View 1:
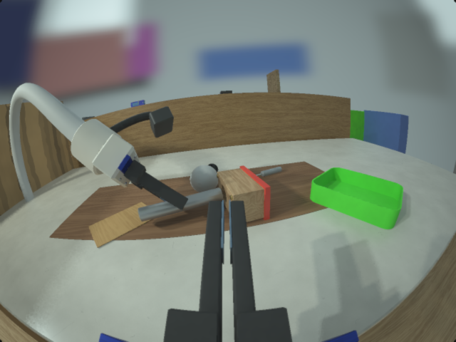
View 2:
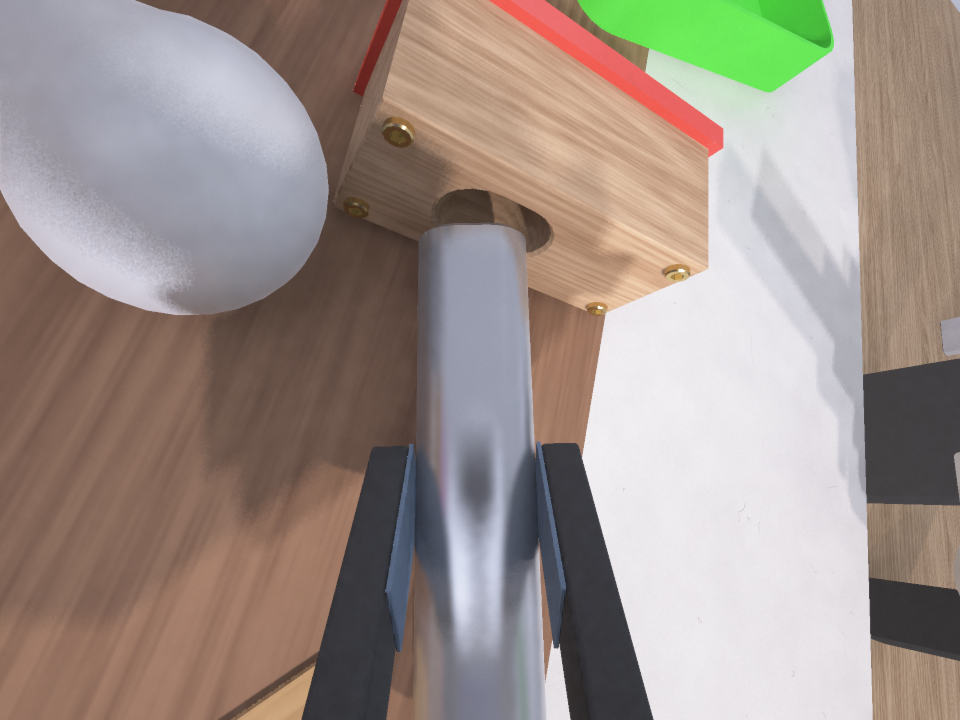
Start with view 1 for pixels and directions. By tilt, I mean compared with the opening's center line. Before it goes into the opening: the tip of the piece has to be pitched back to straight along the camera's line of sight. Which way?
Toward the lens

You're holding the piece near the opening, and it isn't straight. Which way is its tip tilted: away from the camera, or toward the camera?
away

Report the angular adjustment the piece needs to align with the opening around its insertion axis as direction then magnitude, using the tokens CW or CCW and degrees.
CW 29

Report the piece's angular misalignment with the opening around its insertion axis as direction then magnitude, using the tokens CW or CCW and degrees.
CCW 29

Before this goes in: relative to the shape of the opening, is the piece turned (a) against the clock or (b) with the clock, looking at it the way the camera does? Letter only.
a

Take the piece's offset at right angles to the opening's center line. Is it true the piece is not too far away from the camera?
No

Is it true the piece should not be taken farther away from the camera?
Yes

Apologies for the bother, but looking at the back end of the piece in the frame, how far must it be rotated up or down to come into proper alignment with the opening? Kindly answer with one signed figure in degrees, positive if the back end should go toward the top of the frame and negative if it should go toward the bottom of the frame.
+5°
